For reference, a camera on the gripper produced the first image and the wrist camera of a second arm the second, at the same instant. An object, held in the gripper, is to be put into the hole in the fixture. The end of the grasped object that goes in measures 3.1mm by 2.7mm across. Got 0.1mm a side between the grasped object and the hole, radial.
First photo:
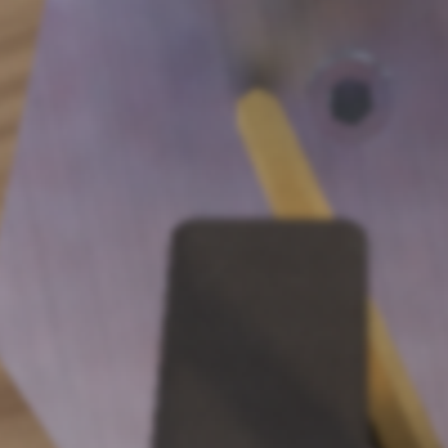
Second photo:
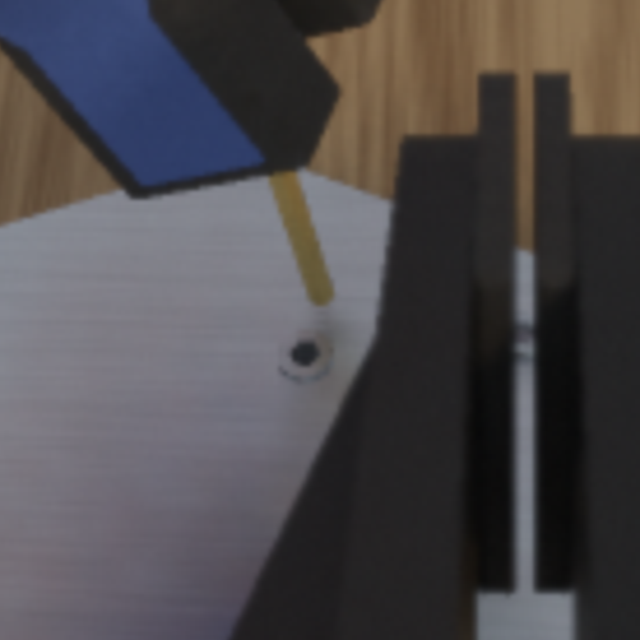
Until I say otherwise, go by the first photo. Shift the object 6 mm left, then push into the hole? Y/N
No. That move goes the wrong way. Tilt the object's back end 9° left, pivoting on its tip. Turn it 11° counterclockwise, as seen from its back end. Shift the object 6 mm right. Then push it straight in.
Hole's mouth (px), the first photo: (350, 101)
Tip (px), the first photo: (257, 111)
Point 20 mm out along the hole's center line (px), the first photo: (361, 217)
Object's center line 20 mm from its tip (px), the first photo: (305, 220)
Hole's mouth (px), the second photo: (305, 353)
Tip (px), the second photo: (321, 294)
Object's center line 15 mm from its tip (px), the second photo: (299, 227)
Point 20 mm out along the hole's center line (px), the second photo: (278, 239)
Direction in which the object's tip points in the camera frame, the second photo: [0.05, 0.45, 0.89]
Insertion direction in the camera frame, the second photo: [0.03, 0.58, 0.82]
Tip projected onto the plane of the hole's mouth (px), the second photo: (323, 304)
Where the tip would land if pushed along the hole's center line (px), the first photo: (257, 102)
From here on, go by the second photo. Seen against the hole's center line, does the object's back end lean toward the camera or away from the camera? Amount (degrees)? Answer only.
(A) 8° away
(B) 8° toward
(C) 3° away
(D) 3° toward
B
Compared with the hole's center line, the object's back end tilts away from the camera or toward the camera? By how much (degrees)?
Toward, 8°
